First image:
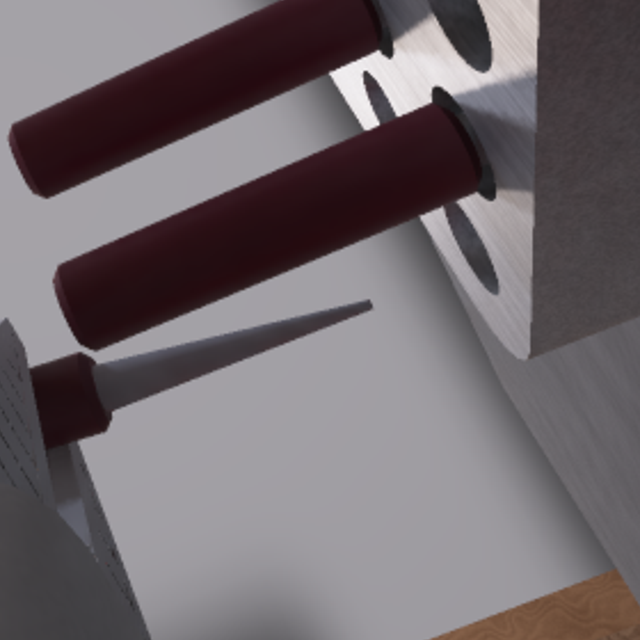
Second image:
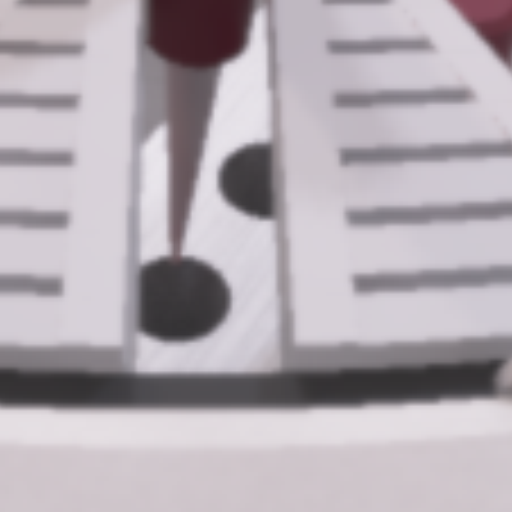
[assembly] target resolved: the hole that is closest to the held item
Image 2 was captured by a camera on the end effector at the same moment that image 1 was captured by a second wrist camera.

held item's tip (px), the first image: (371, 304)
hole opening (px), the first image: (470, 244)
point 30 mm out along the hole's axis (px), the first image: (209, 351)
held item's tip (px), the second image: (174, 259)
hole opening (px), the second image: (176, 298)
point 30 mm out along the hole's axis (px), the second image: (176, 122)
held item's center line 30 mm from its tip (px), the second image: (195, 44)
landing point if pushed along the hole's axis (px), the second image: (174, 323)
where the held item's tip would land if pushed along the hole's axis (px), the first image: (483, 258)
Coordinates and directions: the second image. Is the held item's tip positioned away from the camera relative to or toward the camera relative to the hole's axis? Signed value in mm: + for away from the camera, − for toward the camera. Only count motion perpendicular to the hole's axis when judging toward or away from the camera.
-3.3
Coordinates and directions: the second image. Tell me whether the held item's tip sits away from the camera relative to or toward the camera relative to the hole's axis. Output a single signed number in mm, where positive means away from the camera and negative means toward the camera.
-3.3
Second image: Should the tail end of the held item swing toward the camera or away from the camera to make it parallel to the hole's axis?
toward
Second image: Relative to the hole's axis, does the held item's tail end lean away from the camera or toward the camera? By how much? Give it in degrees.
away, 4°
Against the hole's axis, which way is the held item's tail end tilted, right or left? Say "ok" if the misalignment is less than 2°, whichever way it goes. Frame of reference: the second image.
right
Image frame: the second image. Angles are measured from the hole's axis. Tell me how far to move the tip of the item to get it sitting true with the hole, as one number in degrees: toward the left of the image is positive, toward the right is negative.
-3°
